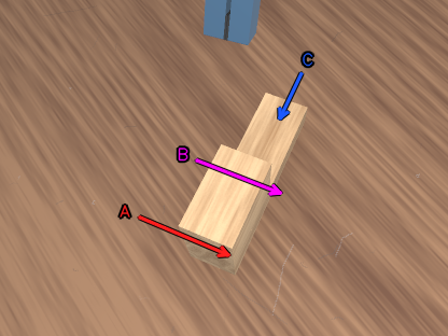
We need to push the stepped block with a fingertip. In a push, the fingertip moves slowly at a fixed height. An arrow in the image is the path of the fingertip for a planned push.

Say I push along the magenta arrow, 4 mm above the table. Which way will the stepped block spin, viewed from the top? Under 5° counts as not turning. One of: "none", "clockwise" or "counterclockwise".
clockwise
